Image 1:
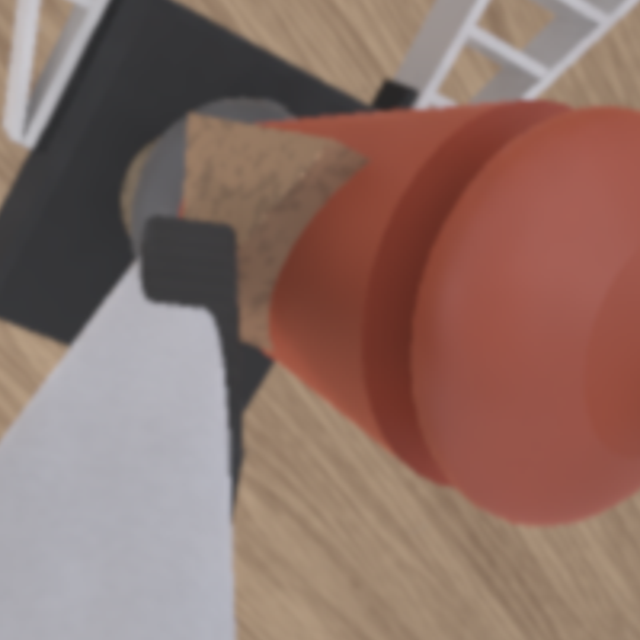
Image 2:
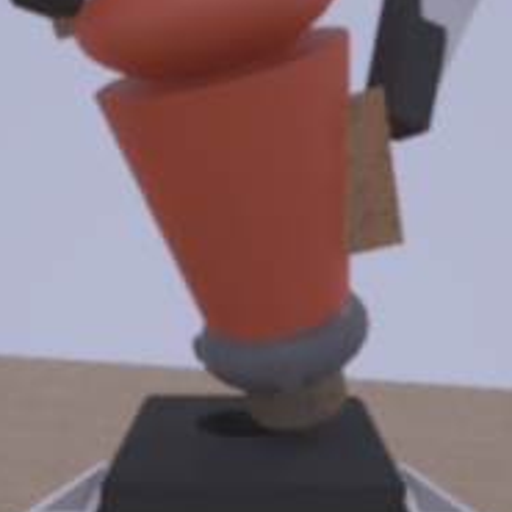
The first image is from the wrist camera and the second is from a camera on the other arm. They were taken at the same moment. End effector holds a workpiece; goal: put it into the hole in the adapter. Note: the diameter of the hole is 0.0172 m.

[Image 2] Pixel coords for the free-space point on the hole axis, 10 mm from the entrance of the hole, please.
(246, 365)
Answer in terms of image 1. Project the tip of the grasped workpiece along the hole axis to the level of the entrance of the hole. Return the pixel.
(165, 182)
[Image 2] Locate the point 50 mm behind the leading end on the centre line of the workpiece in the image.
(224, 81)
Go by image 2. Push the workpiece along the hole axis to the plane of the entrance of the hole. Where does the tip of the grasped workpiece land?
(298, 433)
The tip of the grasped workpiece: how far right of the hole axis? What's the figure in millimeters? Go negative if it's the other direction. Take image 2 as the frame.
9
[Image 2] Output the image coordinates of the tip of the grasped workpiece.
(298, 402)
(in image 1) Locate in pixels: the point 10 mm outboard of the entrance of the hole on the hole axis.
(219, 275)
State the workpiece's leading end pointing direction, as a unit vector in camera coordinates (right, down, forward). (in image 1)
[-0.52, -0.19, 0.84]
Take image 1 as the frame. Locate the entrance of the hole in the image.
(199, 245)
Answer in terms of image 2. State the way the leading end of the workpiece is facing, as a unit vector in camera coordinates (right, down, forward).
[0.22, 0.84, 0.50]
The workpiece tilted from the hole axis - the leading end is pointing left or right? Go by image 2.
right
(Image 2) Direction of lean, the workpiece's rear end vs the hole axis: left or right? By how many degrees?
left, 13°
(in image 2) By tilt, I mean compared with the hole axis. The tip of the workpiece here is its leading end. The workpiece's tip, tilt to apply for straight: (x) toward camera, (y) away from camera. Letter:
x
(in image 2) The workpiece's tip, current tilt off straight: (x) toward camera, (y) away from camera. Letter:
y
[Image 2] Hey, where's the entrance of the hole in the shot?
(245, 422)
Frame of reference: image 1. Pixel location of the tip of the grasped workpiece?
(174, 195)
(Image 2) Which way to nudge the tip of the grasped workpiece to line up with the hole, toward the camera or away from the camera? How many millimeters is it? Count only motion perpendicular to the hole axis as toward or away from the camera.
away, 5 mm
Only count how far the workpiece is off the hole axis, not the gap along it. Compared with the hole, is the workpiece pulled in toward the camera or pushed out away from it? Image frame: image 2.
Pulled in
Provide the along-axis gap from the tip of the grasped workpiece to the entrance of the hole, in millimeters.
5 mm
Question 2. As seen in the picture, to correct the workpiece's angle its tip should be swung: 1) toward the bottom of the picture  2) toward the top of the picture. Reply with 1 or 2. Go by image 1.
2
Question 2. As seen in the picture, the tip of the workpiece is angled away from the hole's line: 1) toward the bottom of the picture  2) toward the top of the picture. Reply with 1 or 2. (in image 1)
1
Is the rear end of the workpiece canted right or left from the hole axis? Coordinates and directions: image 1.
right
